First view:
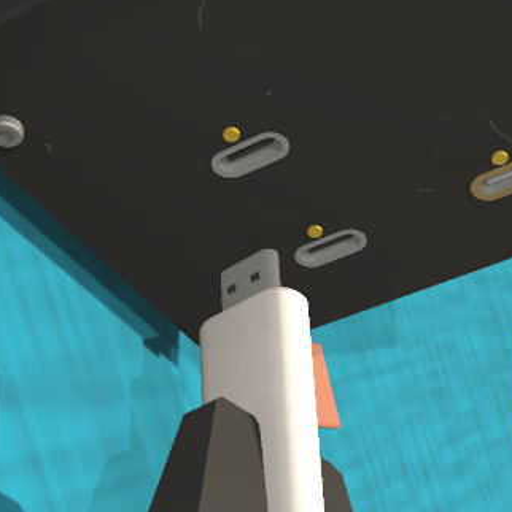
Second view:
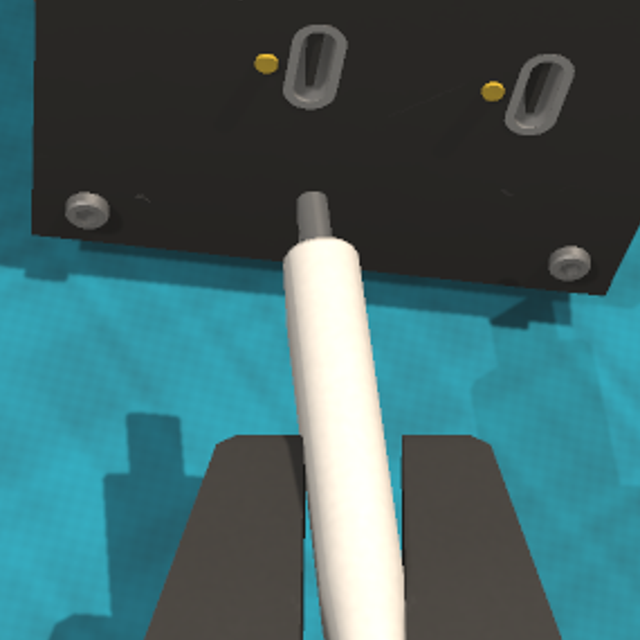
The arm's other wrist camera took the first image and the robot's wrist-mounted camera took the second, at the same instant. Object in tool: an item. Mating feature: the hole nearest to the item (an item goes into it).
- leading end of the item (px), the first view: [249, 263]
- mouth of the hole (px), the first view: [250, 155]
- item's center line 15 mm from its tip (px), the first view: [255, 374]
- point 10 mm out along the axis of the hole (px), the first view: [249, 216]
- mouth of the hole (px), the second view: [314, 67]
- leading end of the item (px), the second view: [312, 219]
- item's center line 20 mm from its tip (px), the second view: [338, 420]
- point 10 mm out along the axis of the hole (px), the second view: [313, 154]
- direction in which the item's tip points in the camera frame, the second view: [-0.12, -0.88, 0.45]
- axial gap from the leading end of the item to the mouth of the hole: 17.2 mm
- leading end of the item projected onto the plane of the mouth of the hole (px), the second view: [314, 67]
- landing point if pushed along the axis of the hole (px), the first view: [250, 155]

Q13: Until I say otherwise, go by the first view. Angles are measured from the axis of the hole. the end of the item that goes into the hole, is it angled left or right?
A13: left

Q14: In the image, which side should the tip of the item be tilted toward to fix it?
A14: Right

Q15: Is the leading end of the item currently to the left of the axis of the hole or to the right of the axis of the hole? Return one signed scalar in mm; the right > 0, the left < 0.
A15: 0.0

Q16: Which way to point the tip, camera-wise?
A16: Away from the camera.

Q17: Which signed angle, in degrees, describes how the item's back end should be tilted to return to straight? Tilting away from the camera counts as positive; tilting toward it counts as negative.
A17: -6°

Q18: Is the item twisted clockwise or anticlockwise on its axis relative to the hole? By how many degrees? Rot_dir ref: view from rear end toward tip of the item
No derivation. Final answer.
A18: anticlockwise, 10 deg

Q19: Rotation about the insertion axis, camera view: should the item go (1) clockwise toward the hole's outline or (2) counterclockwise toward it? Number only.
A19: 1

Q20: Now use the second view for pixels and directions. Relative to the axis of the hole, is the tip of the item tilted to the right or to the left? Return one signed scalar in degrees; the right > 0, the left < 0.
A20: -7

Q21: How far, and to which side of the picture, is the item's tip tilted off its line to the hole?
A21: 7° to the left
